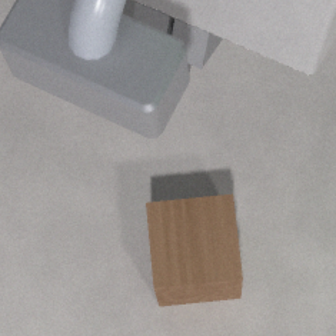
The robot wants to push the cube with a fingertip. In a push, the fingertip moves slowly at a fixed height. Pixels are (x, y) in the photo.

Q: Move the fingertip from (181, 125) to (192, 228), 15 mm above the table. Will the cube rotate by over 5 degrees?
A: No
